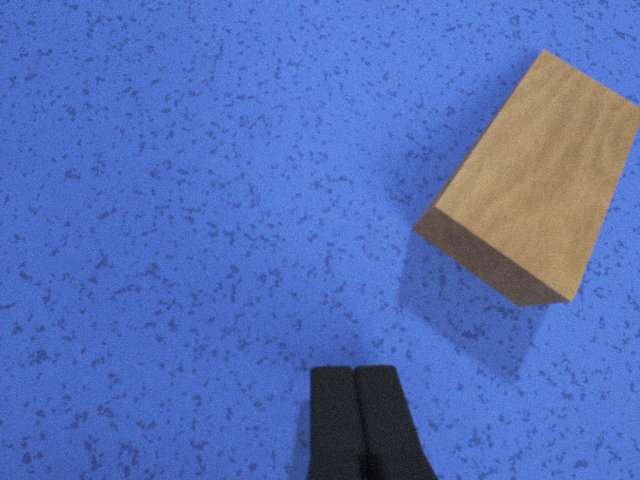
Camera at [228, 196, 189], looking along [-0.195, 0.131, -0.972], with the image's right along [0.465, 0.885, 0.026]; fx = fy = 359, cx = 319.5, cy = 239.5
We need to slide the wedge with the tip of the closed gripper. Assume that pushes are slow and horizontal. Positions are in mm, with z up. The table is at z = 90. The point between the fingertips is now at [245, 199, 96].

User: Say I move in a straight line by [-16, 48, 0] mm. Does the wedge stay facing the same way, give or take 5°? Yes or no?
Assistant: Yes
